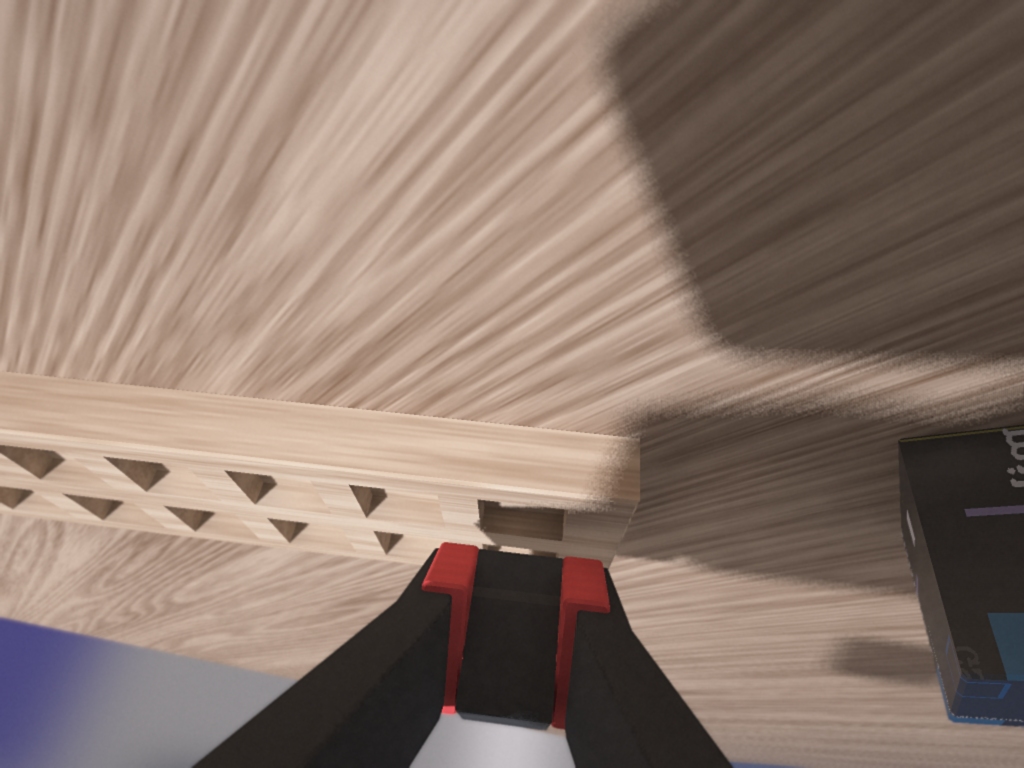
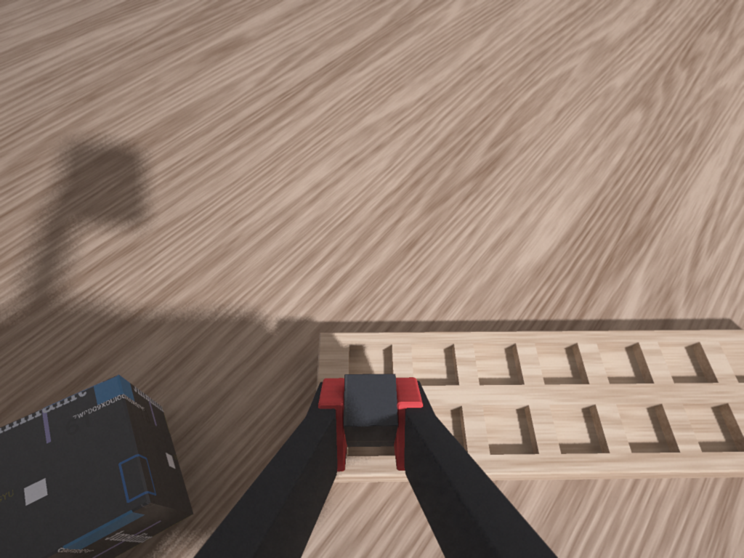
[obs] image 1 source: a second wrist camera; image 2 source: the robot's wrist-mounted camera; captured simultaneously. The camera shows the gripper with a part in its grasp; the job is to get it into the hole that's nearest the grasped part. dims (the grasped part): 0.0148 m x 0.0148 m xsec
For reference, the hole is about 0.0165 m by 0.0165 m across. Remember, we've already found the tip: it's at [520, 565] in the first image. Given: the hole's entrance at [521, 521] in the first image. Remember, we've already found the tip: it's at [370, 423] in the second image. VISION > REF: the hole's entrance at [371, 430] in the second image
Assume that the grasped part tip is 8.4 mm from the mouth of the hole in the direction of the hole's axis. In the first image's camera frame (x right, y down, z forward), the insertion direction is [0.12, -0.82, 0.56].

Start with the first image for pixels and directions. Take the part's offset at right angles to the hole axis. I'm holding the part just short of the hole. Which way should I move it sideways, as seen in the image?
Left.
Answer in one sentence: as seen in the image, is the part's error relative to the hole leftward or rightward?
Its error is rightward.
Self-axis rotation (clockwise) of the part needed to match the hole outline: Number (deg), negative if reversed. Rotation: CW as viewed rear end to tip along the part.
0
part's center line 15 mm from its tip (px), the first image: [510, 653]
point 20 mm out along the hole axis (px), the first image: [509, 631]
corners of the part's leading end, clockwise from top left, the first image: [478, 548], [563, 557], [557, 581], [482, 572]
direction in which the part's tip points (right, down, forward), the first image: [0.12, -0.83, 0.55]
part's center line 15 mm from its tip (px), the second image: [370, 409]
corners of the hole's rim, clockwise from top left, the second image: [348, 406], [394, 406], [396, 455], [347, 456]
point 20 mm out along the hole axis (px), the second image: [372, 414]
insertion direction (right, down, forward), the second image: [-0.01, 0.54, 0.84]
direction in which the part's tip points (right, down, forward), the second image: [0.00, 0.55, 0.84]
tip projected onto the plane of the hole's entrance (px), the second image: [369, 429]
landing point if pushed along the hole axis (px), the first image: [525, 522]
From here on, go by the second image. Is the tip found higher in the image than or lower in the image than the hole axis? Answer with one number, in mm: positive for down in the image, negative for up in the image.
-0.3
